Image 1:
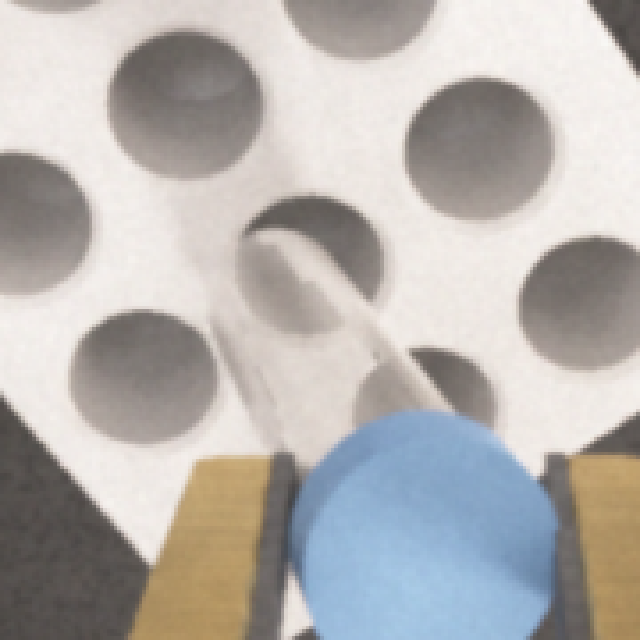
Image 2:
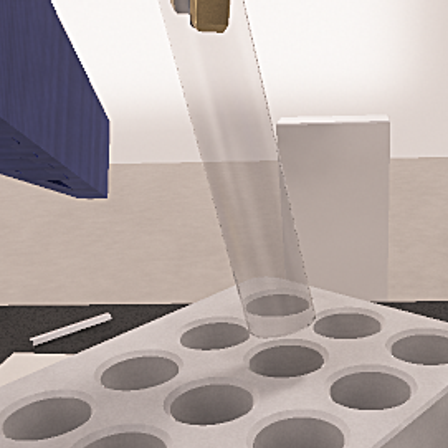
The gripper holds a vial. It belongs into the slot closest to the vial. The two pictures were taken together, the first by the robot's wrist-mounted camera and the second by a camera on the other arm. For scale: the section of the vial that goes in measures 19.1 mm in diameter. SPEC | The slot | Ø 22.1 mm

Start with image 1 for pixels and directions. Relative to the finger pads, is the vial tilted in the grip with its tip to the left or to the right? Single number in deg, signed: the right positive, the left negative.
-14
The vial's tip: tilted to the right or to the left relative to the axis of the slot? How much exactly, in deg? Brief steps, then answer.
Tip at (271, 295)
50 mm back along its center line: (341, 411)
If it were straight, that would be at (278, 477)
The difference has a component of 67.5 px to the right
At about 9.16 px/mm, that's 67.5 / 9.16 = 7.4 mm
Its back end leans asin(7.4 / 50) = 9° that way, so its tip points to the left
Answer: left, 9°
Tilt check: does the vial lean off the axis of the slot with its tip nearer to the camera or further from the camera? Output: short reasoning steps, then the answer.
Tip at (271, 295)
50 mm back along its center line: (341, 411)
If it were straight, that would be at (278, 477)
The difference has a component of 56.7 px nearer to the camera
At about 8.18 px/mm, that's 56.7 / 8.18 = 6.9 mm
Its back end leans asin(6.9 / 50) = 8° that way, so its tip points further from the camera
Answer: further
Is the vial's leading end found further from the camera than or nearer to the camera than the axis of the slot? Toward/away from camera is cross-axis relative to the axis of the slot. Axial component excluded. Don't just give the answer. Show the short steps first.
Image 1: tip at (271, 295), slot at (309, 269)
Image 2: tip at (283, 326), slot at (286, 357)
Let g be the gap along the axis, d the offset away from image 1's camera, and s the offset to the right in image 1
s ≈ -5.5 mm
In image 1 it looks 3.0 mm out along the axis: 0.38 g + 0.92 d + 0.03 s = 3.0
In image 2 it looks 8.5 mm out along the axis: 0.89 g + 0.12 d + 0.44 s = 8.5
Solving: g = 12.5 mm, d = -1.7 mm
Answer: nearer
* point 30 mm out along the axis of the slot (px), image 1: (317, 360)
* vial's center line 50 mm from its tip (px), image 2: (235, 137)
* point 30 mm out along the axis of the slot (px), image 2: (279, 258)
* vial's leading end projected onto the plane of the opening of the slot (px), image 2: (285, 366)
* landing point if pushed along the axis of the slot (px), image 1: (270, 261)
